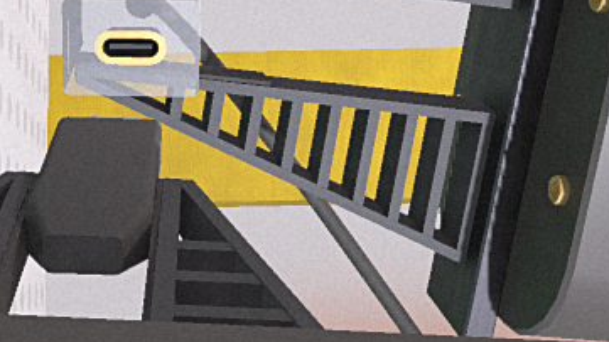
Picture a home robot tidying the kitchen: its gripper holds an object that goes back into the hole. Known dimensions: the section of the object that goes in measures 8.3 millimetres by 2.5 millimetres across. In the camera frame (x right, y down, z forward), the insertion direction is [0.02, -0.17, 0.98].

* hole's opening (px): [130, 47]
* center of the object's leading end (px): [113, 124]
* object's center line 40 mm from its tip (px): [83, 252]
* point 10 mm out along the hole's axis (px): [126, 65]
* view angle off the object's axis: 20°
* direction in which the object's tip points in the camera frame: [0.02, -0.17, 0.98]
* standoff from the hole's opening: 25.1 mm
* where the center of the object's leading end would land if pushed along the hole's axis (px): [126, 71]

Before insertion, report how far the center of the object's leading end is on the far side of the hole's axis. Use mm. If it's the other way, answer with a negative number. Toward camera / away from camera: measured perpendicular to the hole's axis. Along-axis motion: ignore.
+3.9

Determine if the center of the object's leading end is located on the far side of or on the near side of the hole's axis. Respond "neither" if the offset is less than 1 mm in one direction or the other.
far side

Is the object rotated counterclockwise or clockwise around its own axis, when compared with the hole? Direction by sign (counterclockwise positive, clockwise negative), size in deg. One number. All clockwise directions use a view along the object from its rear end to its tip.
-1

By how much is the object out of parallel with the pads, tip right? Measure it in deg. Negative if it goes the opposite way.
0

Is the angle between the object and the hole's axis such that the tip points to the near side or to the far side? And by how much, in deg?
0°

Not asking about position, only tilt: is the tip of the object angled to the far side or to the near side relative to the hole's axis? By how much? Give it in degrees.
0°
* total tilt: 0°
